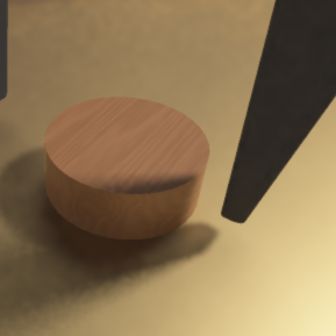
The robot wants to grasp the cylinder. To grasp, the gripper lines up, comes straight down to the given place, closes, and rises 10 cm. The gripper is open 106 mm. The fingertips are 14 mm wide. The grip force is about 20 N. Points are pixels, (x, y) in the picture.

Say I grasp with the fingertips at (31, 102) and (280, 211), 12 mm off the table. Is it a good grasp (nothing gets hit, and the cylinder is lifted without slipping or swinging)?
Yes.
